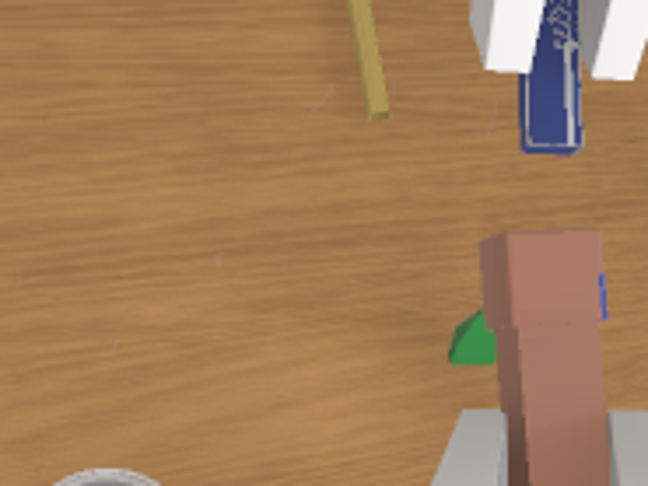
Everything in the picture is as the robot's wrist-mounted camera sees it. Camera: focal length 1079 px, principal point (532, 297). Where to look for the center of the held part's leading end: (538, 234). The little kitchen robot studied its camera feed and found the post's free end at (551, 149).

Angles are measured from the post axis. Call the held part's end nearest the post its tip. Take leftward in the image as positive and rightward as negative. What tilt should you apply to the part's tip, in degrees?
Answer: -2.6°

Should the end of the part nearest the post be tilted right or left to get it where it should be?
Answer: right

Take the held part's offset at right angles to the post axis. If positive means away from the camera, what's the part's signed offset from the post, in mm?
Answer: -5 mm

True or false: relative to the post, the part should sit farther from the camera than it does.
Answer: True

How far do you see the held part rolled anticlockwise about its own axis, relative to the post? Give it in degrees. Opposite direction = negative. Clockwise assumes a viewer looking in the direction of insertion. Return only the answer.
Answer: -9.3

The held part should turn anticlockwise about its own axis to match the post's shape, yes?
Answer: yes

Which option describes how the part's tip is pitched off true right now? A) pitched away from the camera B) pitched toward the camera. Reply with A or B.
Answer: B

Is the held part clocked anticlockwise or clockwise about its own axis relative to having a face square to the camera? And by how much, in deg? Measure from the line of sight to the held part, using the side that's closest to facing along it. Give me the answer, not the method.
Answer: 26.0 degrees clockwise
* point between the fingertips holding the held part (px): (558, 461)
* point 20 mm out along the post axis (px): (557, 303)
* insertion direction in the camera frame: [-0.03, -0.99, 0.16]
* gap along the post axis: 0.012 m
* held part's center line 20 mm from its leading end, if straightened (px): (544, 399)
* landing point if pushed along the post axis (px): (535, 138)
